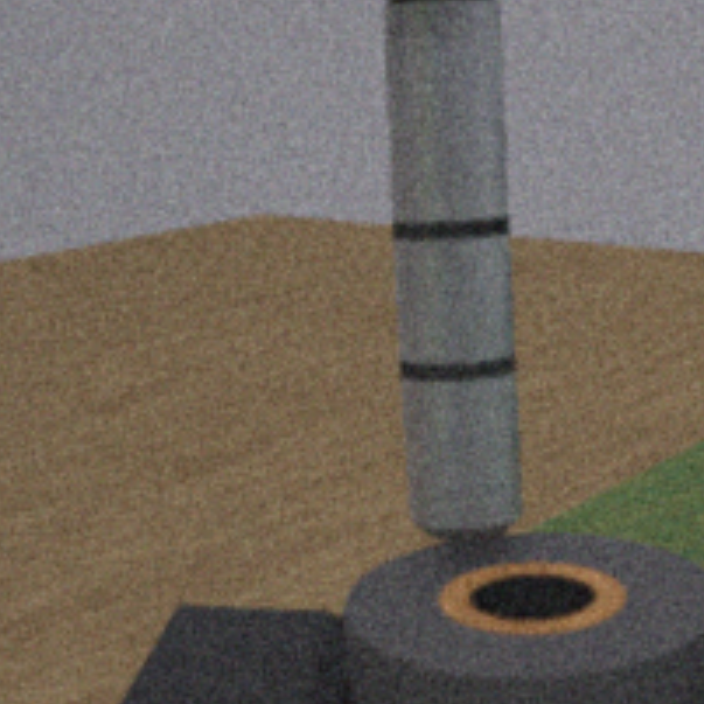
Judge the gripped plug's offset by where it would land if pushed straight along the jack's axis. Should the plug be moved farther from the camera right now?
No
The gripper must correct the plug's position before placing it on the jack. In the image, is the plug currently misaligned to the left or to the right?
To the left
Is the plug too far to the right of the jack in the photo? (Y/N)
N
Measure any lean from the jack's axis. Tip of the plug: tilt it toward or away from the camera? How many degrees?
Away, 5°
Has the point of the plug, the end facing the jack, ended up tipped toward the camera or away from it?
Toward the camera
